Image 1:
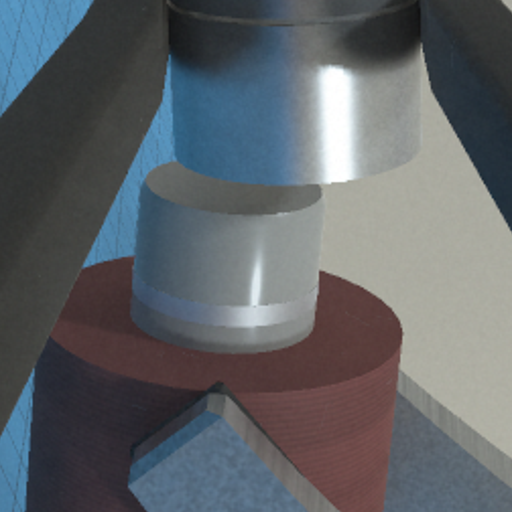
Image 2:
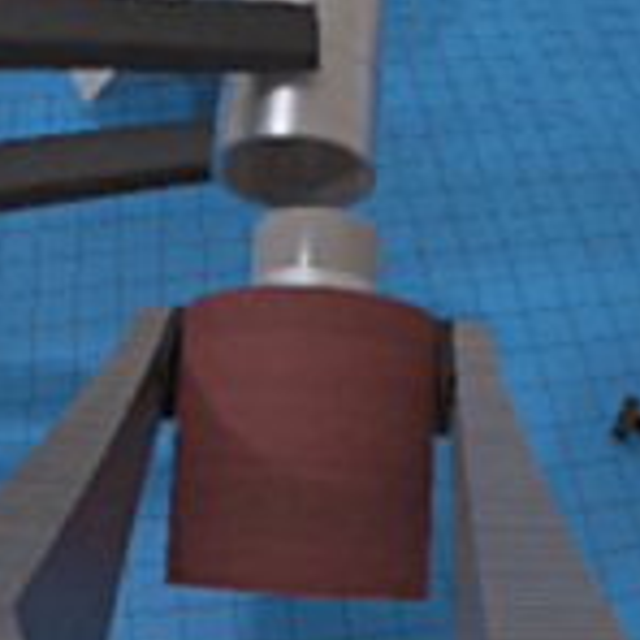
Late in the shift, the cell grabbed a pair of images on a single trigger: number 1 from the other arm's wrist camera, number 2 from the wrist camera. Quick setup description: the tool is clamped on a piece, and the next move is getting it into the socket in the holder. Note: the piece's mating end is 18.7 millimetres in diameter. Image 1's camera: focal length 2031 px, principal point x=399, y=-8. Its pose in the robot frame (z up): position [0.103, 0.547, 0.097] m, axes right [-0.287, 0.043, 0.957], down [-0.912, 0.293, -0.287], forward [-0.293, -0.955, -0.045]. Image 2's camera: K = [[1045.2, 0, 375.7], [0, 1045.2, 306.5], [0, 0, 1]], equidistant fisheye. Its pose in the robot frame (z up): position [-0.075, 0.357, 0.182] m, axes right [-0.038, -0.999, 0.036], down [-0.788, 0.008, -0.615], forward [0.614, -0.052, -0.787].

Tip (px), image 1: x=234, y=185
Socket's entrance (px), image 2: x=293, y=175
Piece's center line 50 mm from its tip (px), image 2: x=297, y=568
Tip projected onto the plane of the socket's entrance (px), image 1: x=232, y=136
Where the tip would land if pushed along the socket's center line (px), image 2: x=320, y=198
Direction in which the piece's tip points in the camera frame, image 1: [0.10, -0.97, -0.22]
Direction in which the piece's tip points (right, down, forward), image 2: [0.05, -0.96, 0.26]
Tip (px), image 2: x=318, y=228
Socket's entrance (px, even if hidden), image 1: x=298, y=146
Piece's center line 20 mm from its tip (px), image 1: x=217, y=369
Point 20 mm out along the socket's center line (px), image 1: x=304, y=336
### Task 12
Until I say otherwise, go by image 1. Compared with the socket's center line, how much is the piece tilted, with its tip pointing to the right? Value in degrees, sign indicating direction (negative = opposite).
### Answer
7
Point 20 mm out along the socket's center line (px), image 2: x=281, y=302
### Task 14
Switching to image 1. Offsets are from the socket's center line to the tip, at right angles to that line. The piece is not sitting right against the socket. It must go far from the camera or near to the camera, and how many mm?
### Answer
Near to the camera, by 4.2 mm.
